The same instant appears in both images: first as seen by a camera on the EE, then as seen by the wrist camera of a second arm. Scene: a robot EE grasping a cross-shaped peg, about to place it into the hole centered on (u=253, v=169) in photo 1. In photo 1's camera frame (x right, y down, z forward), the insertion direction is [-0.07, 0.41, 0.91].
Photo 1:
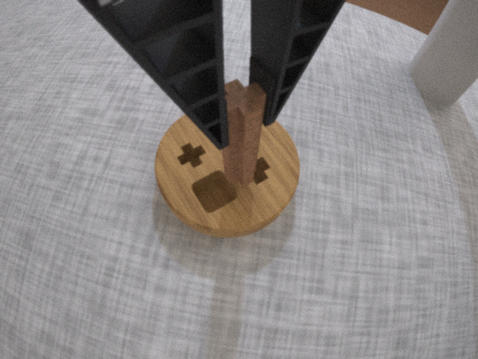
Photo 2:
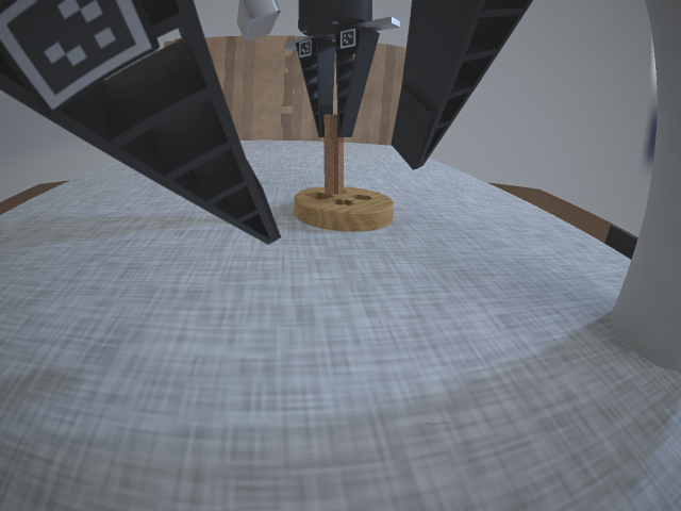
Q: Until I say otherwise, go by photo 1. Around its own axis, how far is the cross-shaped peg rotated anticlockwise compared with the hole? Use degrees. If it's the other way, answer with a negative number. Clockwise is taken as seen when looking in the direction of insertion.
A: -2
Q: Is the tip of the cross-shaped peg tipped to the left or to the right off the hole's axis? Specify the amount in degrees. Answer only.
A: Right, 4 deg
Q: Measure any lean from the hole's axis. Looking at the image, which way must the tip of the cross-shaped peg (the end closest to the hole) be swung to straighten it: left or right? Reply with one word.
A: left
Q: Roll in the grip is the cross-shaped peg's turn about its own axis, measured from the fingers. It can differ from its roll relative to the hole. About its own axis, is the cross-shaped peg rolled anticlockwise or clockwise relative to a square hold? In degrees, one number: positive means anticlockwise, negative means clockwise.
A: 0
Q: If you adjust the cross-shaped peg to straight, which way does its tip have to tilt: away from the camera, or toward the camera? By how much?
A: Toward the camera, 3 degrees
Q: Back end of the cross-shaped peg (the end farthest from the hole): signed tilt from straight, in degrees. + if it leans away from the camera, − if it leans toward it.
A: -3°
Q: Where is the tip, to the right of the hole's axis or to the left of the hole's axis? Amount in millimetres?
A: Left, 7.3 mm
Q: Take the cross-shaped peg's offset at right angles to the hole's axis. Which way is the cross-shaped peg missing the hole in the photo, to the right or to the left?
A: It's missing it to the left.
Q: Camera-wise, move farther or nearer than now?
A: Farther
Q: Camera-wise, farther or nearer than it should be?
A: Nearer
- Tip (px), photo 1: (240, 173)
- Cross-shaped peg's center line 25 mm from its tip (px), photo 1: (240, 154)
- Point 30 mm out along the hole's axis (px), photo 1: (260, 143)
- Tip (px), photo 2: (333, 193)
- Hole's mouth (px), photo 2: (343, 202)
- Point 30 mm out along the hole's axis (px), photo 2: (345, 168)
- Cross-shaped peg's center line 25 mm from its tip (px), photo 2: (333, 165)
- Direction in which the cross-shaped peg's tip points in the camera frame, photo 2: [0.00, 0.93, 0.36]
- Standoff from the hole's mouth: 6.2 mm
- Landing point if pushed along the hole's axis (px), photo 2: (333, 199)
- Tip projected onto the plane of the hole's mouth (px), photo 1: (239, 177)
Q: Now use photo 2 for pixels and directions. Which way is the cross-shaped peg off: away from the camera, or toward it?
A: away
